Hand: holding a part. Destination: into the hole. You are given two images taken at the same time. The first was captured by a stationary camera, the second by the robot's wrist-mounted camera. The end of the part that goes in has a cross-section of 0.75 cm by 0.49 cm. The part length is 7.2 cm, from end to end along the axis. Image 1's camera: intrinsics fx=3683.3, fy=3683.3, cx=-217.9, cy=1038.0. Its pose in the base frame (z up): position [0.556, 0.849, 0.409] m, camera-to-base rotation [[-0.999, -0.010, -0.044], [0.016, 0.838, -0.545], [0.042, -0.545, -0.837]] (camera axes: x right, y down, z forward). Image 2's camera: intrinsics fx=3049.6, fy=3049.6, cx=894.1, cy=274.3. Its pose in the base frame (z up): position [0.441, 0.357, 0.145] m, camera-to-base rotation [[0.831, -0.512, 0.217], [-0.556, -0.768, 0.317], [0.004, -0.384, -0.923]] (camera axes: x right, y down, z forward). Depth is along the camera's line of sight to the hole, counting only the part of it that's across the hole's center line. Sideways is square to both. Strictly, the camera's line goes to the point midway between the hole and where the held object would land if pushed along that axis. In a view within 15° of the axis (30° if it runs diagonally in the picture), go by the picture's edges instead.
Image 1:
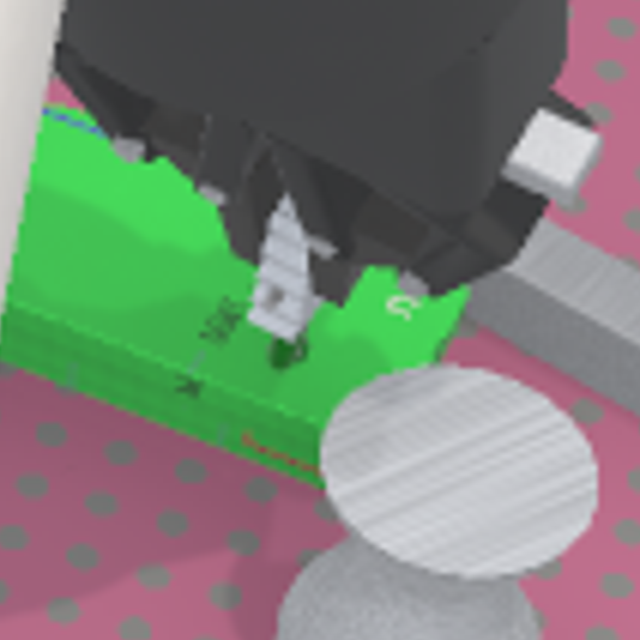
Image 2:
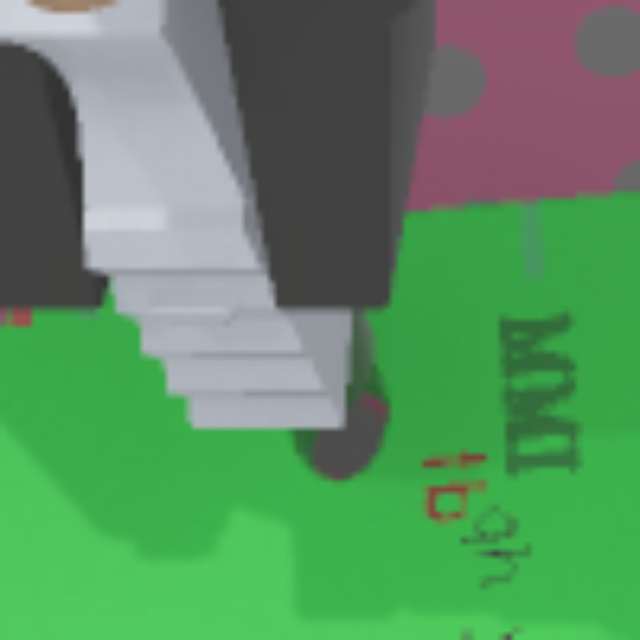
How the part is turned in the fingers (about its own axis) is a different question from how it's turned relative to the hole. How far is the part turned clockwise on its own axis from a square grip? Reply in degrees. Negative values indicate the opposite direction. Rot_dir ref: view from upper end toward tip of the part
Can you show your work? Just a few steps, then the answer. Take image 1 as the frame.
Across its tip, its midline runs from (273, 352) to (293, 363)
Square in the fingers, that would run from (273, 352) to (293, 363)
So it's rolled about 0°
So: 0

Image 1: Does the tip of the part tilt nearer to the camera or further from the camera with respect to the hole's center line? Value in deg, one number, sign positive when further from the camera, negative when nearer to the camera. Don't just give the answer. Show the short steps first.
If it were straight, the part would be seen about 45° from end-on
It's seen about 42° from end-on
Its upper end leans 45 - 42 = 3° nearer to the camera, so its tip points further from the camera
So: 3

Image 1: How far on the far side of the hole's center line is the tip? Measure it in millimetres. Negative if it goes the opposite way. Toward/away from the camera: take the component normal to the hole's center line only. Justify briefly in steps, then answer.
Image 1: tip at (283, 358), hole at (291, 348)
Image 2: tip at (338, 365), hole at (338, 412)
Let g be the gap along the axis, d the offset away from image 1's camera, and s the offset to the right in image 1
s ≈ -0.8 mm
In image 1 it looks -1.8 mm out along the axis: 0.7 g + 0.71 d = -1.8
In image 2 it looks 2.6 mm out along the axis: 0.38 g - 0.92 d + 0.13 s = 2.6
Solving: g = 0.3 mm, d = -2.8 mm
So: -2.8

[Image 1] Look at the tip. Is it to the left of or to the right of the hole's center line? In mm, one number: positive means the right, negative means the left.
-0.8
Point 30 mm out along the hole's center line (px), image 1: (321, 213)
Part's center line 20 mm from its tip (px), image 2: (268, 225)
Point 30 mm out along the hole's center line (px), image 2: (242, 213)
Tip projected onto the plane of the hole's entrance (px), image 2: (339, 367)
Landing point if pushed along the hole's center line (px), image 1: (283, 359)

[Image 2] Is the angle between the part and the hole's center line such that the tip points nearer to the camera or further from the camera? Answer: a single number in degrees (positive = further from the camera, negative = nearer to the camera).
-2

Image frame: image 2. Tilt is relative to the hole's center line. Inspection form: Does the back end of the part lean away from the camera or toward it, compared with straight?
The back end leans 2° away from the camera.
